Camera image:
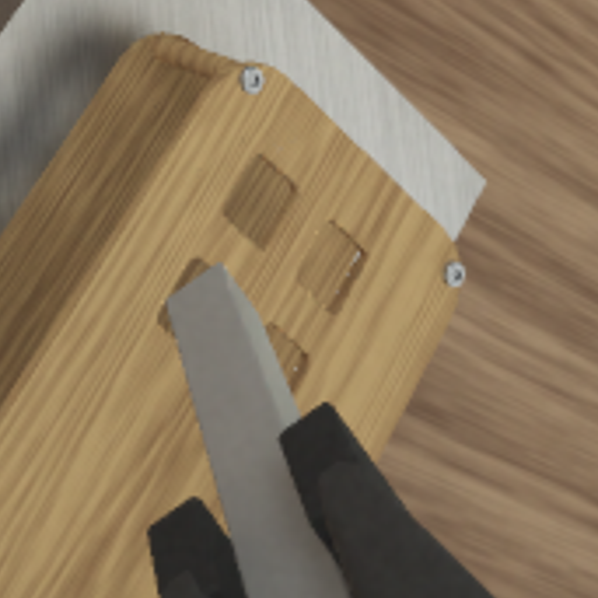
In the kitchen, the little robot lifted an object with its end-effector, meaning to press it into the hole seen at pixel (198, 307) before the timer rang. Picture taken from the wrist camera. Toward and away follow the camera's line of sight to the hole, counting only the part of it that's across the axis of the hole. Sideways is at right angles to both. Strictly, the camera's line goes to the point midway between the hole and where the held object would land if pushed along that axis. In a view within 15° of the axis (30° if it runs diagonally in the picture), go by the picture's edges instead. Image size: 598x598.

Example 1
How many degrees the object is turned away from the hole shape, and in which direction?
12° clockwise

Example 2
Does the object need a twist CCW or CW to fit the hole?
It needs a 12° twist CCW.

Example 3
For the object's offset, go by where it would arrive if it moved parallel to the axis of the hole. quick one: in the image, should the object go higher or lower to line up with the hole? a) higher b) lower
b

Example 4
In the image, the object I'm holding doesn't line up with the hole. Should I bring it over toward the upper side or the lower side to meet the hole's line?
lower

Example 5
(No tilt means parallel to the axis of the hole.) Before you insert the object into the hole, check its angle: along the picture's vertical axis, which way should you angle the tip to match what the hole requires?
Down

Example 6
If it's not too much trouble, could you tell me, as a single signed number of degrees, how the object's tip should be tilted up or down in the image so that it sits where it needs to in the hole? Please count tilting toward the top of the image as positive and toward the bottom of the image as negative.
-18°

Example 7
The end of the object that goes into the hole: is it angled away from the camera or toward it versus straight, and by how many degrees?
Away from the camera, 19°

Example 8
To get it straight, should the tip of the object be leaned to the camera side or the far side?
Lean it 19° to the camera side.

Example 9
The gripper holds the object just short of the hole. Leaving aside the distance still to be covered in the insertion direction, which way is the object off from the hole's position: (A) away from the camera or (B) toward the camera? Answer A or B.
B

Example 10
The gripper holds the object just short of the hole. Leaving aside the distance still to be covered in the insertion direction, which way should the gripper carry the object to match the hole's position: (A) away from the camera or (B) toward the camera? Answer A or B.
A
